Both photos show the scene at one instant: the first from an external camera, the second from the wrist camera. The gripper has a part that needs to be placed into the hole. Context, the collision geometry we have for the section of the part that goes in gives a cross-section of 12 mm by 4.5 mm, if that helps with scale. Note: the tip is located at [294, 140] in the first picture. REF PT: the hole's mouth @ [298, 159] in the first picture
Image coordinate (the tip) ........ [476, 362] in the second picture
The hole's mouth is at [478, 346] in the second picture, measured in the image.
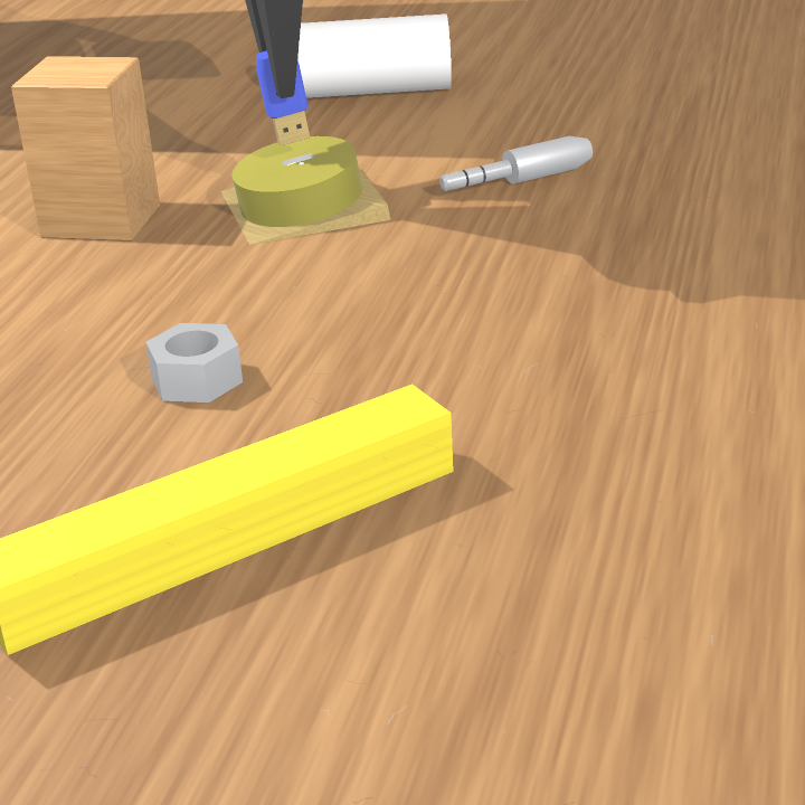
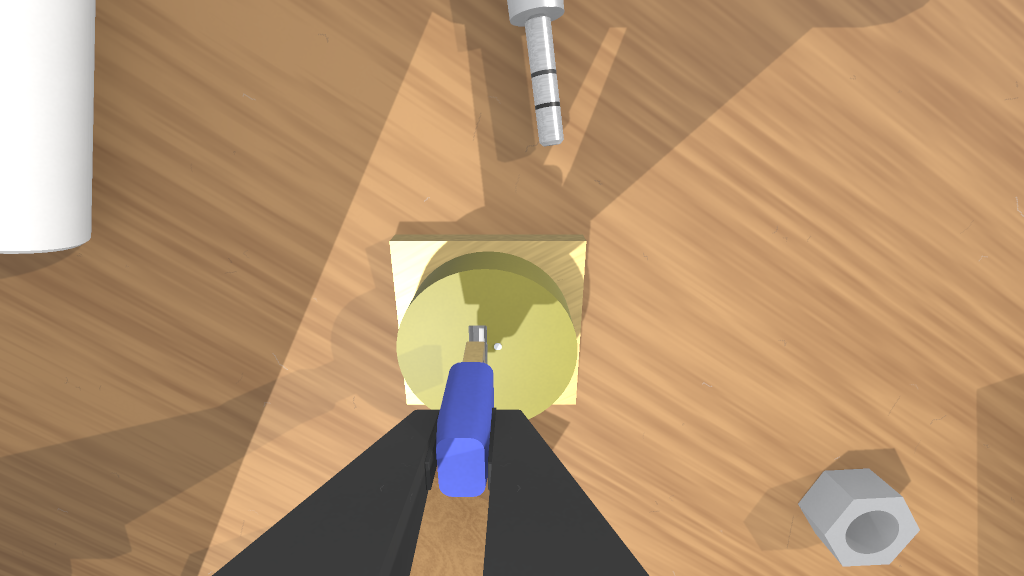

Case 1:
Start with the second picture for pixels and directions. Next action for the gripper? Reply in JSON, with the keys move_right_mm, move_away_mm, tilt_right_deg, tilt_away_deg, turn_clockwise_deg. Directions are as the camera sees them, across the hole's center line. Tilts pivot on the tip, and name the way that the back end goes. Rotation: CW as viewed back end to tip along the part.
{"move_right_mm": -0.1, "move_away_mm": 0.0, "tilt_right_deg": 0, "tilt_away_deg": 0, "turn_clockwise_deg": 0}

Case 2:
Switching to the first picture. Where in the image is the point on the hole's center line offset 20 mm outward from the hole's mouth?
[287, 110]

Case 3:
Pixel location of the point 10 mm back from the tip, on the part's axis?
[288, 115]

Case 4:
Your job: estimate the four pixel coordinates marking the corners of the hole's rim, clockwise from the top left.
[281, 161], [312, 152], [315, 157], [284, 165]

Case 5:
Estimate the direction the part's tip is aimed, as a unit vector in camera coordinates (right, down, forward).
[0.17, 0.82, 0.54]

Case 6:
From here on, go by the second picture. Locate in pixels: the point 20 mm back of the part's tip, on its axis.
[468, 413]

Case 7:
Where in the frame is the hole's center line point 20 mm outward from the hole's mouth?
[471, 390]

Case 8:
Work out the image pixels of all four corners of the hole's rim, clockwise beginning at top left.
[468, 325], [486, 325], [487, 366], [470, 366]

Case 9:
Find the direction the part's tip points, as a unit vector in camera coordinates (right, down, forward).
[0.00, -0.37, 0.93]

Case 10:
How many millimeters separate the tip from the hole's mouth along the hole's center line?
8 mm

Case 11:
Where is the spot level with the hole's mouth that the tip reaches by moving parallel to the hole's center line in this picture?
[478, 346]

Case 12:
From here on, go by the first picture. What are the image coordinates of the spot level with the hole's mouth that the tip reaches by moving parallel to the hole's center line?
[298, 159]
